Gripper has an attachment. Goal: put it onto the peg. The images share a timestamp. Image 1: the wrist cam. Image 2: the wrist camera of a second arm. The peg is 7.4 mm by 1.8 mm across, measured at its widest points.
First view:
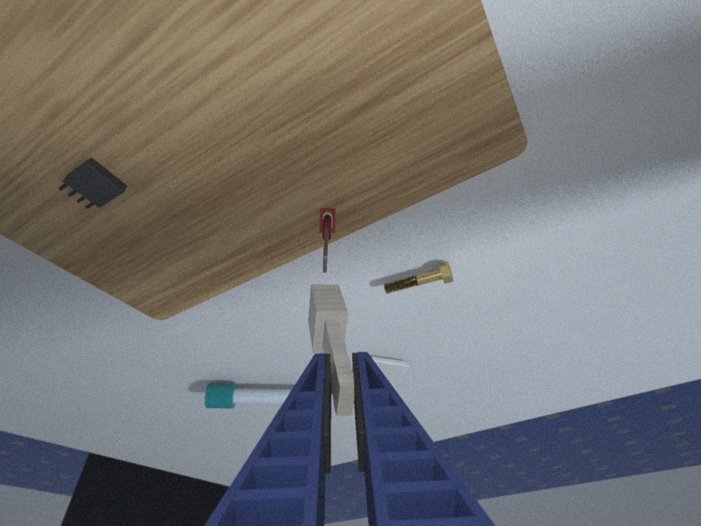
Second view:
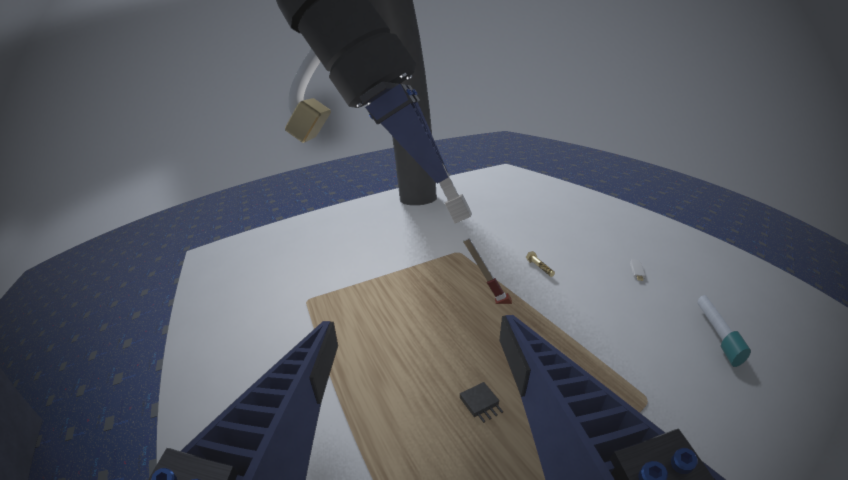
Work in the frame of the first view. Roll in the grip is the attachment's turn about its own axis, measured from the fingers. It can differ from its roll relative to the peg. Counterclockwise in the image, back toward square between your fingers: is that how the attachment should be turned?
Yes
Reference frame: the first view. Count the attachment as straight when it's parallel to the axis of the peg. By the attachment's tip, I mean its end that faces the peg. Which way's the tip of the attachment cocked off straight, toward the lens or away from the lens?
Toward
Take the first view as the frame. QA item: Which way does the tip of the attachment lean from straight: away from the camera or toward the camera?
The tip leans 3° toward the camera.
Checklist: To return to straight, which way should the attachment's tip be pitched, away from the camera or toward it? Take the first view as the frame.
The tip should be pitched 3° away from the camera.
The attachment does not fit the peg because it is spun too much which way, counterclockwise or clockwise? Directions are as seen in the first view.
clockwise
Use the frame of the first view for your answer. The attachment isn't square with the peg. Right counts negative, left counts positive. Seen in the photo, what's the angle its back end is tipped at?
-8°
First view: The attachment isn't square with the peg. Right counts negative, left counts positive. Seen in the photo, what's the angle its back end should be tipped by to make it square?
8°
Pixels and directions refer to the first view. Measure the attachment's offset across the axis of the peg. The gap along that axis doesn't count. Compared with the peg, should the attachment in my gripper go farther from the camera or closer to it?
It should go closer to the camera.
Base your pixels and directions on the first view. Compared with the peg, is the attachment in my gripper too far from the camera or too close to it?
It's too far from the camera.
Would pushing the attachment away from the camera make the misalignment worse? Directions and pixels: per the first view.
Yes
